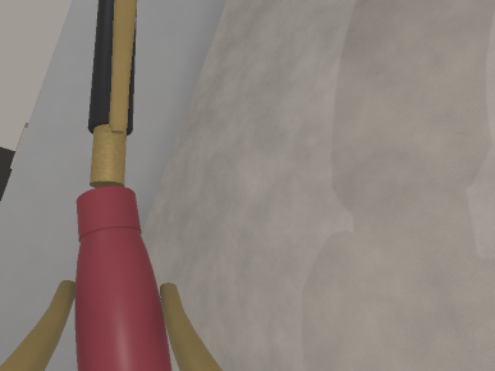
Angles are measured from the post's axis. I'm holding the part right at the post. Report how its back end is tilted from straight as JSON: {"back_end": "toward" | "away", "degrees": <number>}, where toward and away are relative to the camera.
{"back_end": "toward", "degrees": 11}
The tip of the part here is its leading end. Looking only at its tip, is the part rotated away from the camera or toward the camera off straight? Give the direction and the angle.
Away from the camera, 11°
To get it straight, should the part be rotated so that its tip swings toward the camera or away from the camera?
Toward the camera
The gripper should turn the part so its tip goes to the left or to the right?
So the tip goes to the right.
